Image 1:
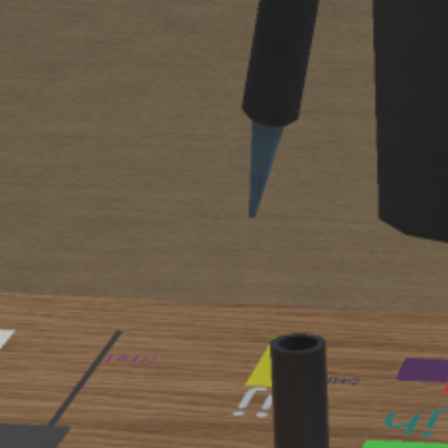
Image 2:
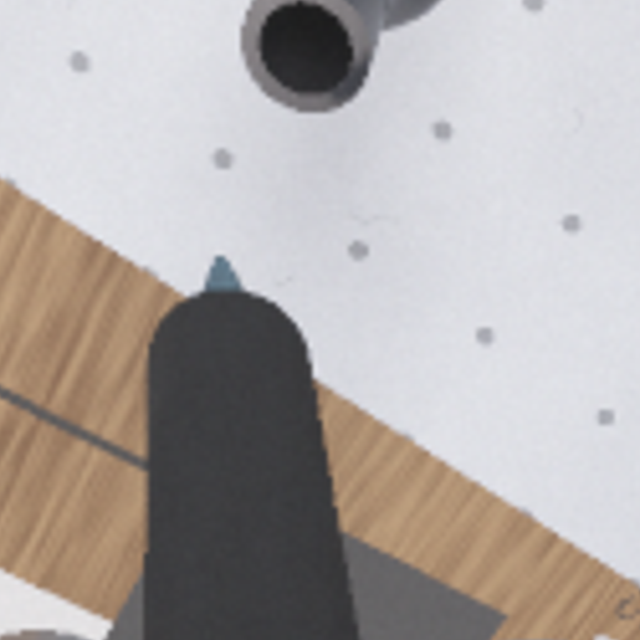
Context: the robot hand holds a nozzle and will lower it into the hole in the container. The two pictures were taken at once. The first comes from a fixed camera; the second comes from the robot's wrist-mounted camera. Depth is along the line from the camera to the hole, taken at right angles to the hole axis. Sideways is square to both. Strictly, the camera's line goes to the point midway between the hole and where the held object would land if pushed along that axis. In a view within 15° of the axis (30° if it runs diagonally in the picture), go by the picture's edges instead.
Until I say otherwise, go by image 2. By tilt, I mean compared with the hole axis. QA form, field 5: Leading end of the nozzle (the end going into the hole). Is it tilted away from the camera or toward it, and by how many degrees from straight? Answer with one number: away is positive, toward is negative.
12°
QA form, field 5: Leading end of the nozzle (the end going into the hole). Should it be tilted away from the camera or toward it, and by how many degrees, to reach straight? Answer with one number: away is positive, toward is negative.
-12°
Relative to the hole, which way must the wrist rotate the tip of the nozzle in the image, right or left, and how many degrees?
Right, 7 degrees
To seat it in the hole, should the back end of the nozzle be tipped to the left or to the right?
left
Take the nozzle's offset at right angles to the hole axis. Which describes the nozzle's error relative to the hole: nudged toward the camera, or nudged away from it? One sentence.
It's nudged away from the camera.
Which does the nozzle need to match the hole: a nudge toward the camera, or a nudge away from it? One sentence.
It needs a nudge toward the camera.
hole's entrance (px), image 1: [297, 343]
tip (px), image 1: [252, 216]
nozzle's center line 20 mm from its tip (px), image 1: [268, 121]
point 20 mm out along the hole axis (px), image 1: [294, 244]
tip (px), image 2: [221, 263]
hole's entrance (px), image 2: [305, 48]
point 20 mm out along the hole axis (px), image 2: [269, 145]
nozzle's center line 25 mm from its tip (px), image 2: [231, 382]
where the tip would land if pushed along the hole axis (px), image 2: [271, 130]
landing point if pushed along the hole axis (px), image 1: [257, 342]
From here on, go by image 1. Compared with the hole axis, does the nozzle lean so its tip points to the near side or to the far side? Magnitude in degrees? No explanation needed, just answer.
far side, 9 degrees
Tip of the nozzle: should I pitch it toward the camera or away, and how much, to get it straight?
Toward, 9°
